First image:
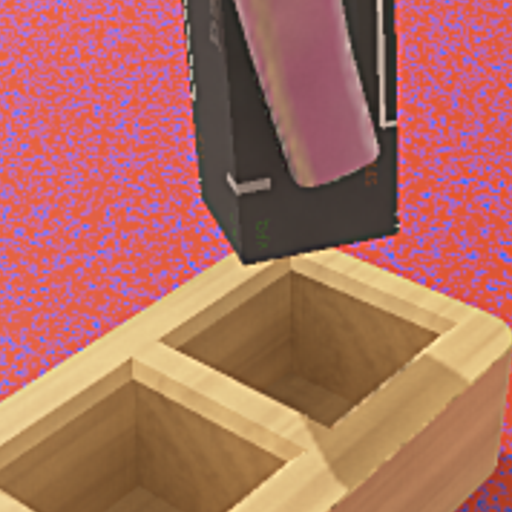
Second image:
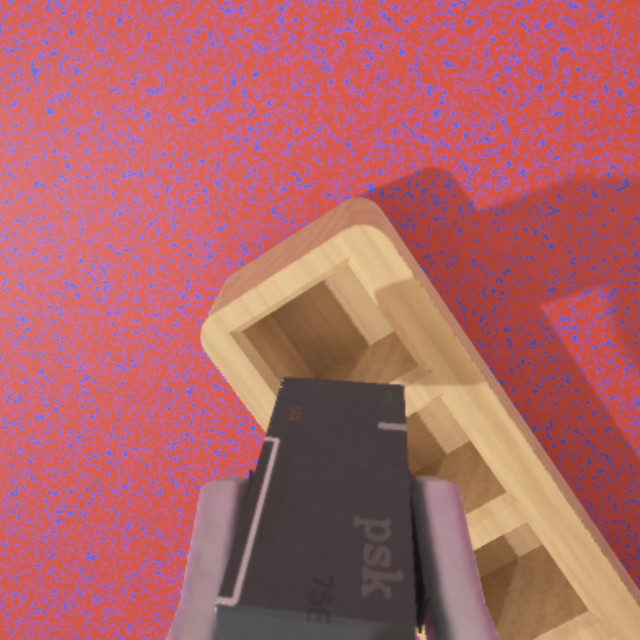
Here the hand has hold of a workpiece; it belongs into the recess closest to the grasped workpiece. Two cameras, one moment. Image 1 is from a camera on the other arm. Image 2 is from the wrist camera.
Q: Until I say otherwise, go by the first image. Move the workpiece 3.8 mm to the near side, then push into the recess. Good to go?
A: No. That move goes the wrong way. Tilt the workpiece's rear end 4.3 degrees right and 3.5 degrees to the near side, pivoting on its tip. Roll it 34.2 degrees counterclockwise, as seen from its rear end. Move the workpiece 3.8 mm to the far side. Then guide it straight in.
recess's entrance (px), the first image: (309,332)
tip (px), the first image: (296,217)
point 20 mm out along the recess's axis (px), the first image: (312,225)
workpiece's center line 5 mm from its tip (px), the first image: (294,187)
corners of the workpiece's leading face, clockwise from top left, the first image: (204,201), (341,174), (394,235), (245,265)
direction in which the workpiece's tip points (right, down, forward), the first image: [0.09, 0.87, 0.49]
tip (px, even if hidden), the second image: (342,431)
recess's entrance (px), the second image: (330,352)
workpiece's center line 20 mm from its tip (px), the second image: (333,517)
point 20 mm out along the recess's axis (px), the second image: (329,403)
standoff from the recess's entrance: 23.6 mm
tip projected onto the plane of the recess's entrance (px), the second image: (341,367)
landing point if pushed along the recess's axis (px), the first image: (292,345)
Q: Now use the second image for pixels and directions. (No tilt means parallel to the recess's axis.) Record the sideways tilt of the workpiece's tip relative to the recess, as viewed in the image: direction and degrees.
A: Right, 4.8°
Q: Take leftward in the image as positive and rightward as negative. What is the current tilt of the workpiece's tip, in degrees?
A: -4.8°
